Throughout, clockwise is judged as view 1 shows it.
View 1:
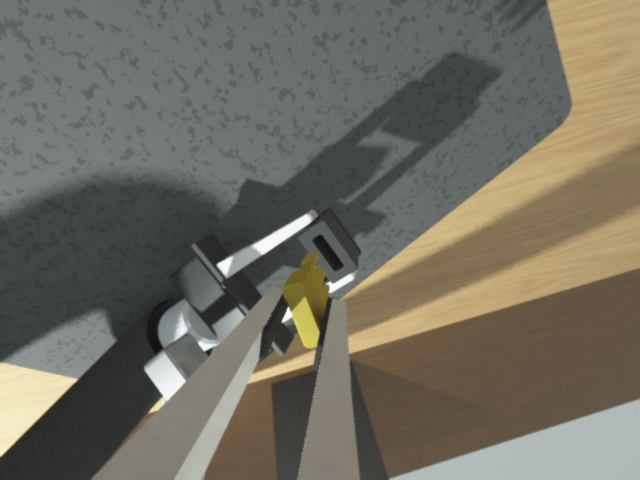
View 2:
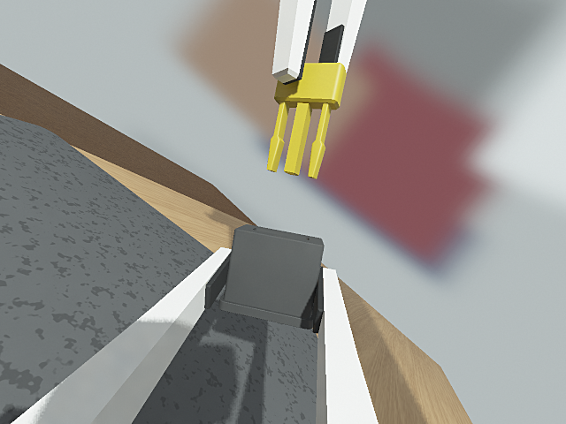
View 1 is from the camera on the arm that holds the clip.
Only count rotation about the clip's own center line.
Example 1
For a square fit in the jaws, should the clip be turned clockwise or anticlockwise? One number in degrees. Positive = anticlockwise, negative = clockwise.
-29
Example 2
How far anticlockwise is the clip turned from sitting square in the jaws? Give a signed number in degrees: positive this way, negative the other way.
29
